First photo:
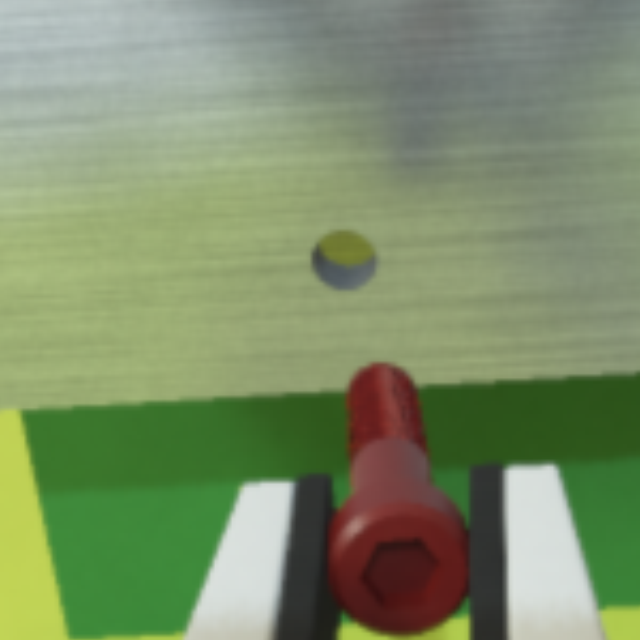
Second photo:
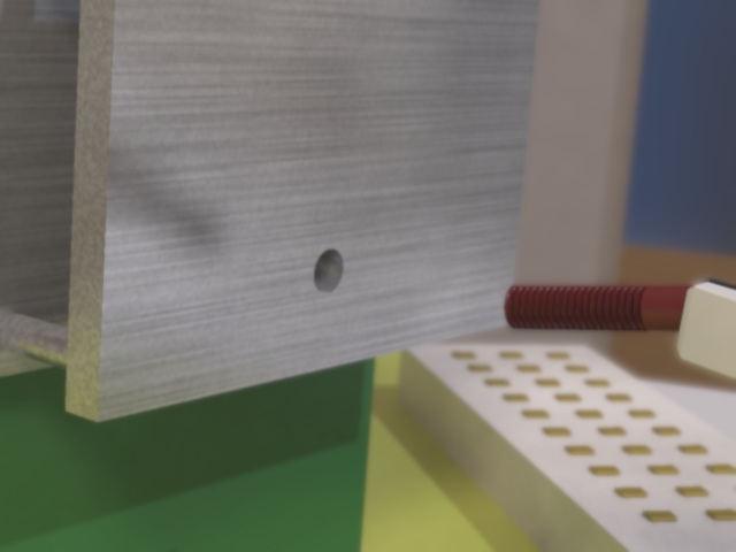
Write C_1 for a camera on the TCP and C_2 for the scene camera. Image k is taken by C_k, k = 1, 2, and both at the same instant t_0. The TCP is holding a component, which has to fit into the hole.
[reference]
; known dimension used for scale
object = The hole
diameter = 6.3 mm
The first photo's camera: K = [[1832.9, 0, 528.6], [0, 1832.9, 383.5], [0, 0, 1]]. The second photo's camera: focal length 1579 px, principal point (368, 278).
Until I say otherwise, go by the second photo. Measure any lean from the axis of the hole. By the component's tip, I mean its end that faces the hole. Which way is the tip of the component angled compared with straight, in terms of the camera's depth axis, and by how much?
Toward the camera, 3°
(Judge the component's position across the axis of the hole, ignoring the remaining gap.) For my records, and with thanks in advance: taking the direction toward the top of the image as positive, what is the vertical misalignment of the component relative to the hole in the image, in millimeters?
+0.8 mm
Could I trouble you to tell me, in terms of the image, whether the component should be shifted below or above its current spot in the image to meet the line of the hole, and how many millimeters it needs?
Below, 0.8 mm
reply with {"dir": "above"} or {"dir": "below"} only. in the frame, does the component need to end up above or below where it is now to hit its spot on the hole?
{"dir": "below"}
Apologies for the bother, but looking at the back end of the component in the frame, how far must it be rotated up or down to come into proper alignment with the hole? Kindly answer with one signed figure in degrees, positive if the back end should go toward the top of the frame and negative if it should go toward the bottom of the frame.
-11°
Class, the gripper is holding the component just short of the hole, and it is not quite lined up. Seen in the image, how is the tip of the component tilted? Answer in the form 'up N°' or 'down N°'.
down 11°
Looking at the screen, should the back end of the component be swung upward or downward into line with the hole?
downward
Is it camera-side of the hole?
No.
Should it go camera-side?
Yes.
